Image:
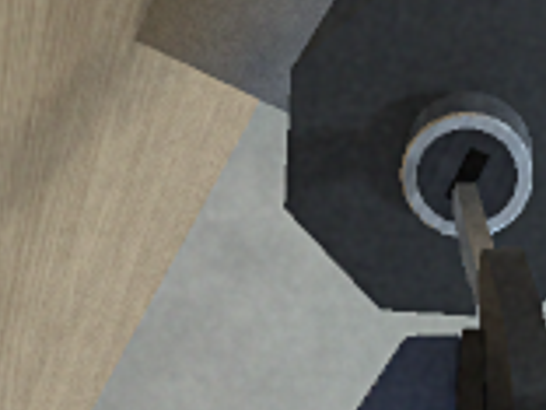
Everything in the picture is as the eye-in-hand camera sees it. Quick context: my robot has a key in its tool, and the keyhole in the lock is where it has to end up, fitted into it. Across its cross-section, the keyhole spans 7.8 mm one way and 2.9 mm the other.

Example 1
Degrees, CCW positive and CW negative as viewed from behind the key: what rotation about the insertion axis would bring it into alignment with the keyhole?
-28°
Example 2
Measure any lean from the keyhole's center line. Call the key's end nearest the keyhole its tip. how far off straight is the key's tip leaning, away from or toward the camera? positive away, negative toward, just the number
-2°
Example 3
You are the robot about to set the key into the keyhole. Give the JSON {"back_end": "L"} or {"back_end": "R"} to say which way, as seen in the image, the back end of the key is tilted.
{"back_end": "R"}
